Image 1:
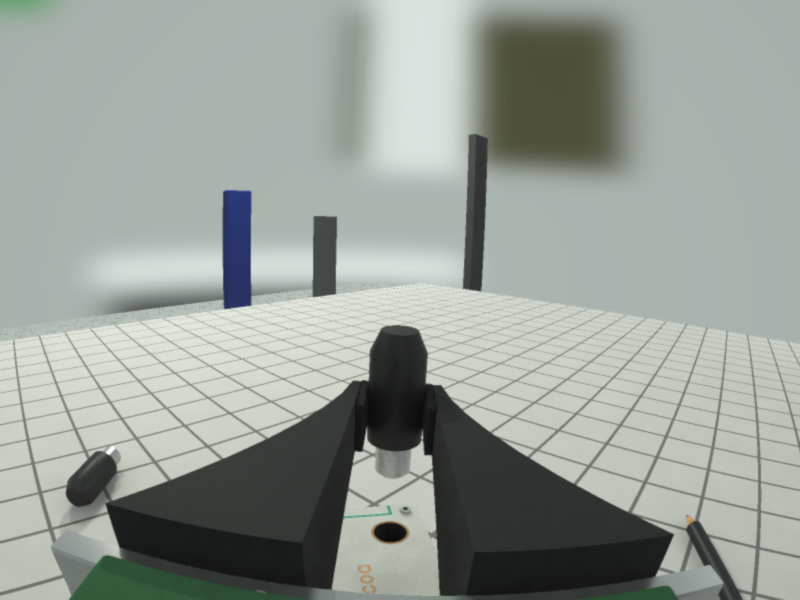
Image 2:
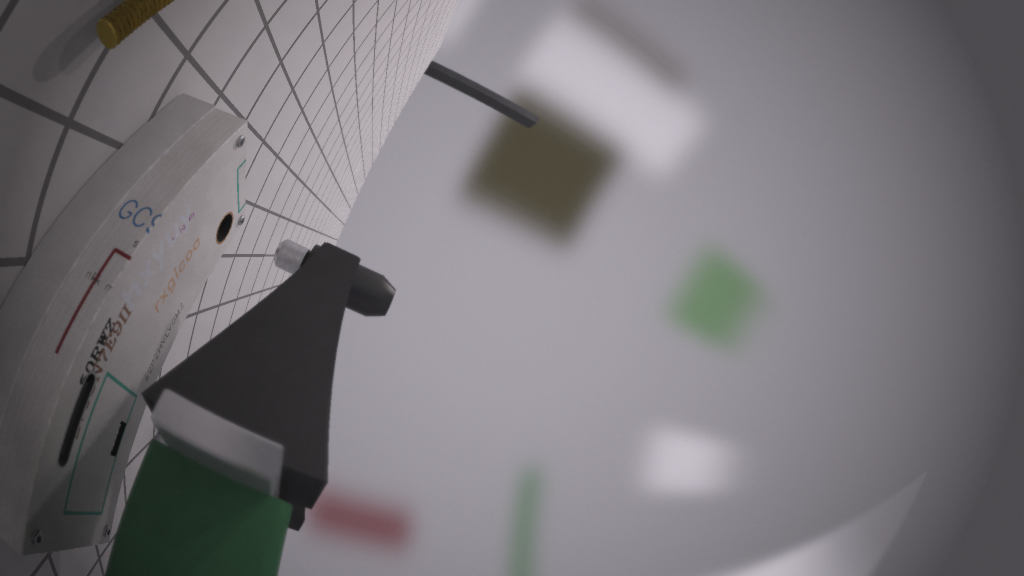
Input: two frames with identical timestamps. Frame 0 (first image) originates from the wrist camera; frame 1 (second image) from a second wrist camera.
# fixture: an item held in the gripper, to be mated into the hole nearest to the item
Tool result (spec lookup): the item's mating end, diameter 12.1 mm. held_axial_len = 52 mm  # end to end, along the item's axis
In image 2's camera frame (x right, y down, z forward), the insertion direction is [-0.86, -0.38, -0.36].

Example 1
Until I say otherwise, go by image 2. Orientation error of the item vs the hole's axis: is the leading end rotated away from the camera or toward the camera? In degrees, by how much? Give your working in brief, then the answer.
If it were straight, the item would be seen about 76° from end-on
It's seen about 76° from end-on
Its tail end leans 76 - 76 = 0°
Answer: 0°
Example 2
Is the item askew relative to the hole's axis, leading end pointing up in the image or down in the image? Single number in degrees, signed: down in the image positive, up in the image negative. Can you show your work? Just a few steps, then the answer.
Leading end at [278, 250]
50 mm back along its center line: [386, 301]
If it were straight, that would be at [388, 297]
The difference has a component of 3.8 px down in the image
At about 2.45 px/mm, that's 3.8 / 2.45 = 1.6 mm
Its tail end leans asin(1.6 / 50) = 2° that way, so its leading end points up in the image
Answer: -2
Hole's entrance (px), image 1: [390, 532]
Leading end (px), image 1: [392, 472]
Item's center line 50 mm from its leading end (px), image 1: [399, 334]
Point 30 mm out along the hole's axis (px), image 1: [392, 465]
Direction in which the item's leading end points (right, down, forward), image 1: [-0.05, 0.98, 0.20]
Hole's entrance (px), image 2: [224, 228]
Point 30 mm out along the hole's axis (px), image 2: [284, 255]
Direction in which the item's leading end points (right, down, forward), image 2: [-0.85, -0.40, -0.35]
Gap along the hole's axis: 26.6 mm
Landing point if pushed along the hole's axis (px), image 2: [225, 226]
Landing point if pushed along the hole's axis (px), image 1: [390, 530]
